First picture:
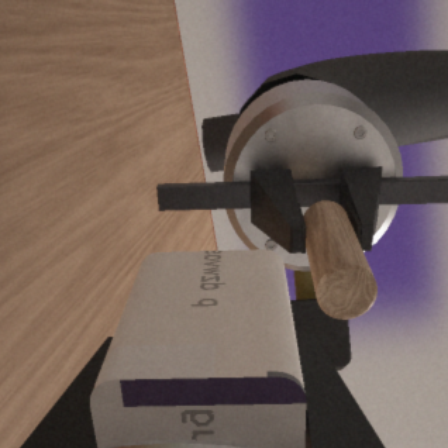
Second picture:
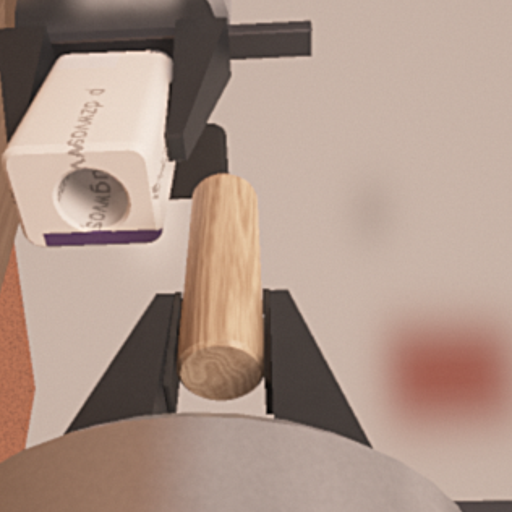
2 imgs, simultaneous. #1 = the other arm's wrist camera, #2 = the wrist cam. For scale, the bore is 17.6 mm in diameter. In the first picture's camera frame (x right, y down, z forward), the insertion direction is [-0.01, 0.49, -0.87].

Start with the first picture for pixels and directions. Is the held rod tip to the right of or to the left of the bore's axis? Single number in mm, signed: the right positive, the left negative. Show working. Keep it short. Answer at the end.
Tip at [347, 293], bore at [221, 300]
Gap along the axis ≈ 1.3 mm
Pushed straight in, it lands at [348, 296]
Its miss has a component of 125.8 px to the right
Scale that way ≈ 3.8 px/mm
Offset = 125.8 / 3.8 = 33.1 mm
Final answer: 33.1
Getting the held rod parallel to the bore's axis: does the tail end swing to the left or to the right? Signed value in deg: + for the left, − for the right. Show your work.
Tip at [347, 293]
50 mm back along its center line: [327, 231]
If it were straight, that would be at [324, 231]
The difference has a component of 2.6 px to the right
At about 2.99 px/mm, that's 2.6 / 2.99 = 0.9 mm
Its tail end leans asin(0.9 / 50) = 1° that way, so its tip points to the left
Final answer: 1
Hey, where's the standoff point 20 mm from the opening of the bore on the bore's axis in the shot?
[223, 271]
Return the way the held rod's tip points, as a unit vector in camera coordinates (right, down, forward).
[-0.03, 0.49, -0.87]
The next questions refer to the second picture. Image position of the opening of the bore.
[92, 201]
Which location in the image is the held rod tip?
[224, 200]
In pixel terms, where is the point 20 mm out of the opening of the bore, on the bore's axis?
[76, 248]
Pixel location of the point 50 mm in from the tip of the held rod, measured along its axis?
[221, 339]
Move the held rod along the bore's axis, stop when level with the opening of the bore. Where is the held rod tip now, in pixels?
[225, 198]
